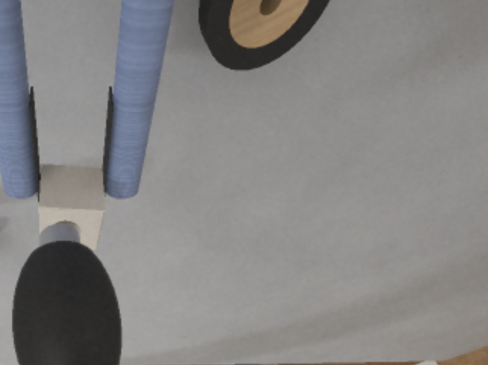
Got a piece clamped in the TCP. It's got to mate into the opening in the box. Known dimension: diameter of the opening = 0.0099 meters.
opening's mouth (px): [65, 231]
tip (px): [59, 237]
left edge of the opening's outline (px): [50, 231]
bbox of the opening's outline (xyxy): [50, 220, 80, 241]
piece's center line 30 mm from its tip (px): [69, 356]
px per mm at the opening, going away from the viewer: 2.1
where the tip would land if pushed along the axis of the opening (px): [60, 164]
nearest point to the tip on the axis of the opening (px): [64, 296]
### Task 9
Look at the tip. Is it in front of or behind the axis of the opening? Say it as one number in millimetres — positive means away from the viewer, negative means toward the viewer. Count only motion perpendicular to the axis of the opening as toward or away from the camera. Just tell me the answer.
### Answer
-25.7
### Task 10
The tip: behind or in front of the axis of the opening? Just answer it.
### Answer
in front
